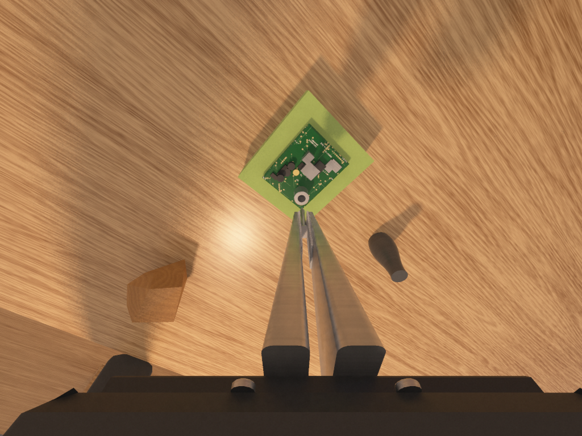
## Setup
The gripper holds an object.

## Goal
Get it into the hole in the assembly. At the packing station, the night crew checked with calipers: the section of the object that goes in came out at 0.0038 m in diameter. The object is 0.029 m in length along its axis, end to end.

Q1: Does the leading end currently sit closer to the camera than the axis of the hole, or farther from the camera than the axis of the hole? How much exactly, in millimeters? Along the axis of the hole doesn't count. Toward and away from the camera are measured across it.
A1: closer, 0.9 mm

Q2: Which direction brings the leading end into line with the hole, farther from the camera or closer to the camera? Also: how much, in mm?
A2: farther, 0.9 mm

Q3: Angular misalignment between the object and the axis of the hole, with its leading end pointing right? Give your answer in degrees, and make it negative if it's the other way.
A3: 0.1

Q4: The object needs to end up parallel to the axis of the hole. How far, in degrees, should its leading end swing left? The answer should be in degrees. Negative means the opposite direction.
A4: 0.1

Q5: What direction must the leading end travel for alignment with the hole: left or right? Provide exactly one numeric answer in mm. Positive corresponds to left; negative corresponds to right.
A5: -0.5

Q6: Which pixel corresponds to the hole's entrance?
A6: x=301, y=198

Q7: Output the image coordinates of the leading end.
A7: x=301, y=207

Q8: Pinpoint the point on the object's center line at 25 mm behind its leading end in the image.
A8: x=303, y=227

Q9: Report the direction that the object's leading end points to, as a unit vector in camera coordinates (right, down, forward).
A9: [0.00, -0.50, 0.87]

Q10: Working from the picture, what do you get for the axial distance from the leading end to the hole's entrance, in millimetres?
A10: 16.1 mm
